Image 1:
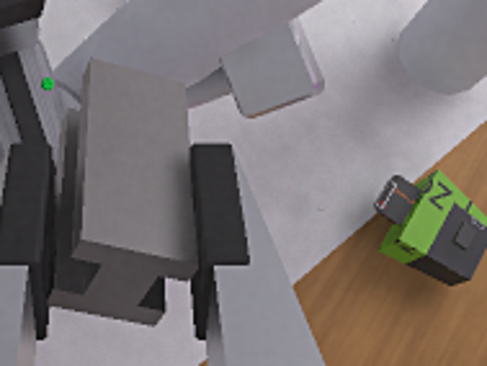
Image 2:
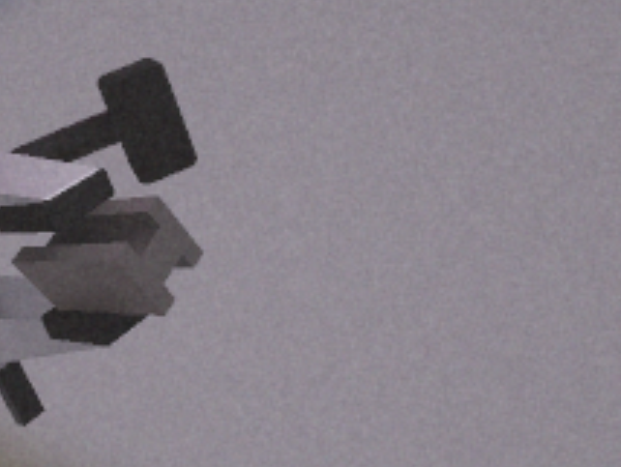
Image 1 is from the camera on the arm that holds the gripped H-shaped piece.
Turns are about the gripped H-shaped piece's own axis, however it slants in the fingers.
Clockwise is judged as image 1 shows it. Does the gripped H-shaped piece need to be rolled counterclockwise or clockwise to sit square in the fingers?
counterclockwise
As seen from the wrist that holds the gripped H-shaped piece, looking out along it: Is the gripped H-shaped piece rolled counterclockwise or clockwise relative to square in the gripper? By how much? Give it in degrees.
clockwise, 20 deg
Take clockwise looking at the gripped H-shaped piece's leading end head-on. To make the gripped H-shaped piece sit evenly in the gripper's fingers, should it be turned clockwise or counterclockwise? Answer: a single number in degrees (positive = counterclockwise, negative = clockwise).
-20
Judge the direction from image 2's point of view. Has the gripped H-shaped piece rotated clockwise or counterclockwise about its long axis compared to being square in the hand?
counterclockwise
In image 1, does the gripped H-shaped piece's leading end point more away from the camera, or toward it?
away
